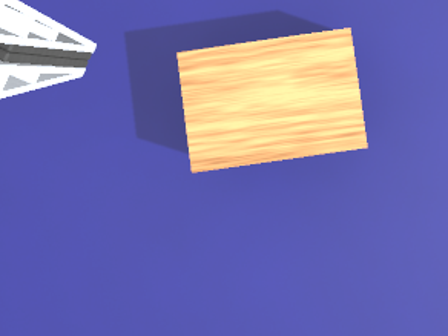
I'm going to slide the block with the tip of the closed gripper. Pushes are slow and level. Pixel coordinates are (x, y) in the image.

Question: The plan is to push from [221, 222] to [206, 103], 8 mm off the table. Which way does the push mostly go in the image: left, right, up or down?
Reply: up

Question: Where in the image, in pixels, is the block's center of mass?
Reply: [277, 98]

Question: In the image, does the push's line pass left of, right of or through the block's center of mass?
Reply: Left of it

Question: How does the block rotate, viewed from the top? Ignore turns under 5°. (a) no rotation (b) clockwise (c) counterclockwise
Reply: b
